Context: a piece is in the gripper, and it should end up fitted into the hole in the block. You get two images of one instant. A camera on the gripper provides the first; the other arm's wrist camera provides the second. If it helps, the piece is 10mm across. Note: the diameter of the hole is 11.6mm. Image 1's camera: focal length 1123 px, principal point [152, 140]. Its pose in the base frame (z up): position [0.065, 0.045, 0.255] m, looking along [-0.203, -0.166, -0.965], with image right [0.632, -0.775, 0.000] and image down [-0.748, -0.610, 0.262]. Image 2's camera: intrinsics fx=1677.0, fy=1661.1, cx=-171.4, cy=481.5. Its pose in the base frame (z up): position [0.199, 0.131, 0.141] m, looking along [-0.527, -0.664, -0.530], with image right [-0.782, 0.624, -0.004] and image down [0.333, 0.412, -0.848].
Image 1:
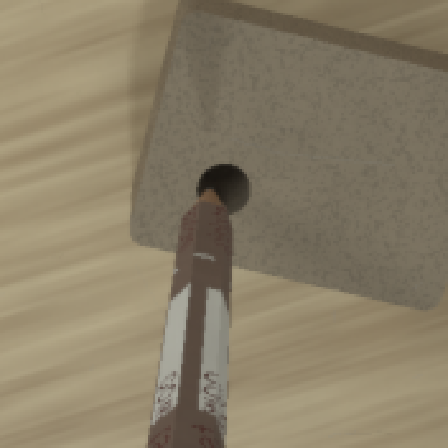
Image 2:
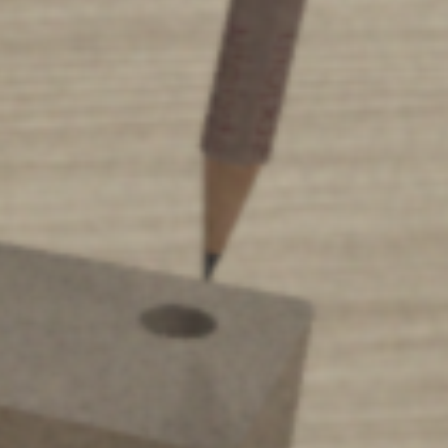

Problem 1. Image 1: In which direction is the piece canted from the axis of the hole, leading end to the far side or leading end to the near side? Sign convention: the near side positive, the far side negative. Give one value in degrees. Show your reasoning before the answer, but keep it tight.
If it were straight, the piece would be seen about 18° from end-on
It's seen about 21° from end-on
Its back end leans 21 - 18 = 3° to the far side, so its leading end points to the near side
Final answer: 3
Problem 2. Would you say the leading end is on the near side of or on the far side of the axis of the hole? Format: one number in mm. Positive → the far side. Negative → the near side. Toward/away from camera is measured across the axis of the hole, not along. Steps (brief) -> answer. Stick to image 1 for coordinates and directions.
Image 1: leading end at [210, 188], hole at [223, 190]
Image 2: leading end at [206, 279], hole at [178, 321]
Let g be the gap along the axis, d the offset away from image 1's camera, and s the offset to the right in image 1
s ≈ -2.6 mm
In image 1 it looks -0.8 mm out along the axis: 0.31 g + 0.95 d + 0.02 s = -0.8
In image 2 it looks 6.5 mm out along the axis: 0.9 g + 0.43 d - 0.09 s = 6.5
Solving: g = 8.7 mm, d = -3.6 mm
Final answer: -3.6
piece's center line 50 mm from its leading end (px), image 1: [200, 298]
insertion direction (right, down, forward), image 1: [0.00, -0.26, 0.97]
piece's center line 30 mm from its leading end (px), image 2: [250, 77]
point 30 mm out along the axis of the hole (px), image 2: [201, 130]
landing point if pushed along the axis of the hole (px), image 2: [199, 332]
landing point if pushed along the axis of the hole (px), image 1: [208, 176]
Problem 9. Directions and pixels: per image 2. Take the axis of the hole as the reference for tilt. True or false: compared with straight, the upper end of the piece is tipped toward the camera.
False
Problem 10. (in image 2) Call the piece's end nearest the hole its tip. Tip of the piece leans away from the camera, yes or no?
No
